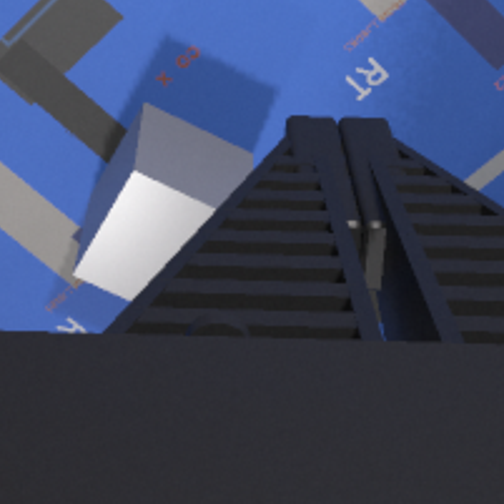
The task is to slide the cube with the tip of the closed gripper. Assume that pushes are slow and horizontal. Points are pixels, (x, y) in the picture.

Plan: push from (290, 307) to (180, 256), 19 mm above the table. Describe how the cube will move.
It slides, and turns clockwise by about 35° (seen from above).
